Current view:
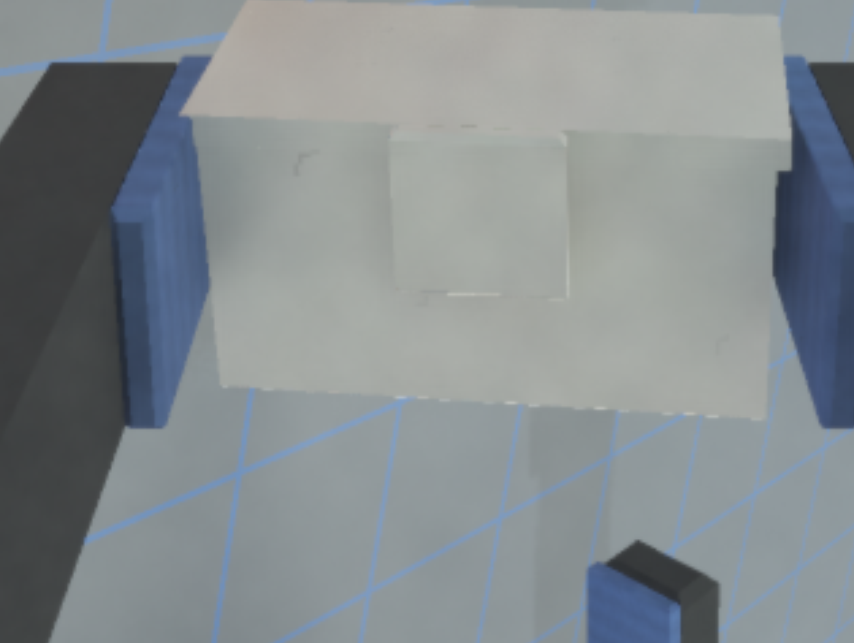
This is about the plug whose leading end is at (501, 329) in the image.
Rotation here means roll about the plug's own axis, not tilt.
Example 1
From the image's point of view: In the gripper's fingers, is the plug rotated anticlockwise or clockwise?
Clockwise
